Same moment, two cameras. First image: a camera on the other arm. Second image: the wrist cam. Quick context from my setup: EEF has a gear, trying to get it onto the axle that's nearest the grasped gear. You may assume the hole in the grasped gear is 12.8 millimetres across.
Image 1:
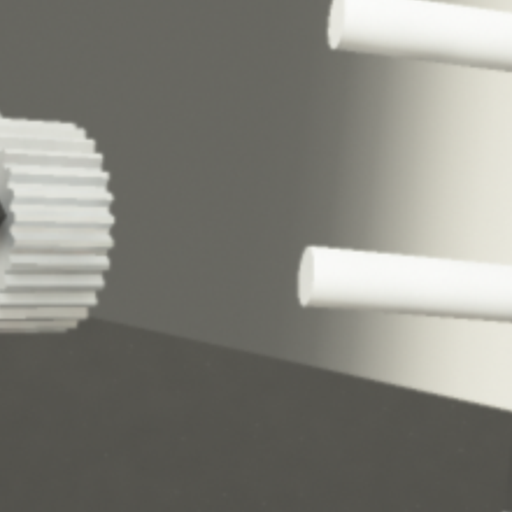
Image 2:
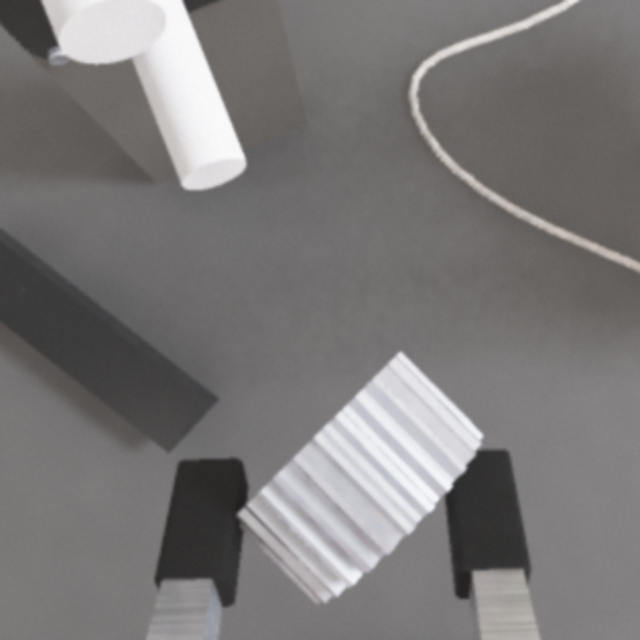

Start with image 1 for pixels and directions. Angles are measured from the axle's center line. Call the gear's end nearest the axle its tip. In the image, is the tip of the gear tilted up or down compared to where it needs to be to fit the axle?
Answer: up
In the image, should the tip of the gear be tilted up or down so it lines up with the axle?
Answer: down
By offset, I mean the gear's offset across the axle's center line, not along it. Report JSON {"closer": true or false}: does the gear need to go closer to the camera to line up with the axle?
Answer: {"closer": false}
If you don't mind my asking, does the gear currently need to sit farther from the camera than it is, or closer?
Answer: farther
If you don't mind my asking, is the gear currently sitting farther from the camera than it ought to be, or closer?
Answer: closer
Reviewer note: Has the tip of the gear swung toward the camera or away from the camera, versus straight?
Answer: The tip has swung 23° away from the camera.
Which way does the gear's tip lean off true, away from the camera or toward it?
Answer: Away
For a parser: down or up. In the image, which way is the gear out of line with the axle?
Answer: up
